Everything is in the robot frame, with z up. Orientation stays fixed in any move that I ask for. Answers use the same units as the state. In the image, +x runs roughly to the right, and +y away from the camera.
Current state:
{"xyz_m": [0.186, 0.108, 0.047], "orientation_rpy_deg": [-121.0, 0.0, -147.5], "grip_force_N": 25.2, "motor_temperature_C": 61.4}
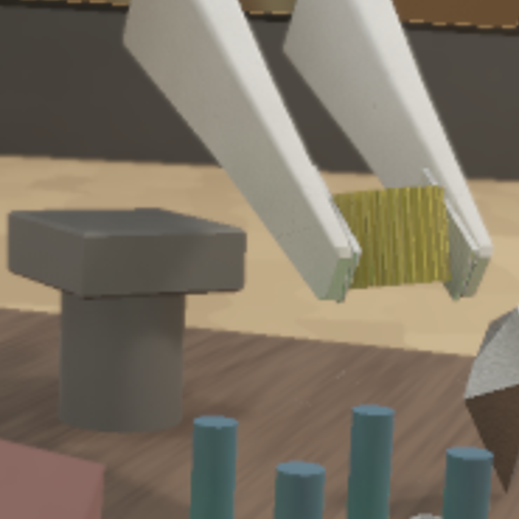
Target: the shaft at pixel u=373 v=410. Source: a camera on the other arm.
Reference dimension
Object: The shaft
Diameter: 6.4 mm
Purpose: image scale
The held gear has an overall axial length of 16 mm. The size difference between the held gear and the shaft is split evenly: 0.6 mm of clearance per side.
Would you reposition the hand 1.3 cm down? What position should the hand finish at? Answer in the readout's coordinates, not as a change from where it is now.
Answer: [0.186, 0.108, 0.034]
